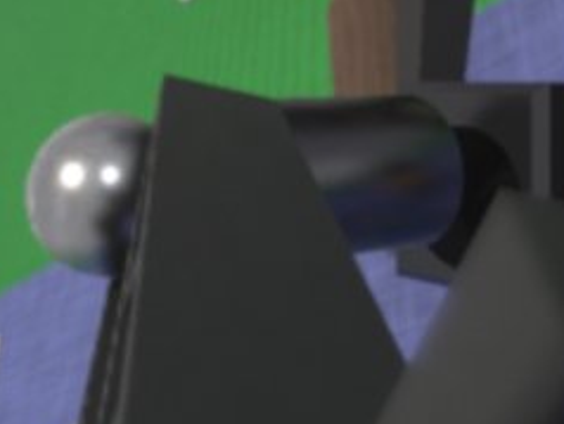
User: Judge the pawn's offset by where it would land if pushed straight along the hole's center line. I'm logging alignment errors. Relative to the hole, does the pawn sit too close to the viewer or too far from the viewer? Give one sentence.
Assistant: It sits too close to the viewer.

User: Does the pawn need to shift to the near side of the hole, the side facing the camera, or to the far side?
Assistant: far

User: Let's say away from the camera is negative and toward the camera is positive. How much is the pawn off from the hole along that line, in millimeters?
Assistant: +1 mm

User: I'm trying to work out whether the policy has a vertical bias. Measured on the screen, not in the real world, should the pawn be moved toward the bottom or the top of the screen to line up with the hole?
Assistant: Bottom

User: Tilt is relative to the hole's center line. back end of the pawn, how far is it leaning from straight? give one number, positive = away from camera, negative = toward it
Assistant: +3.6°
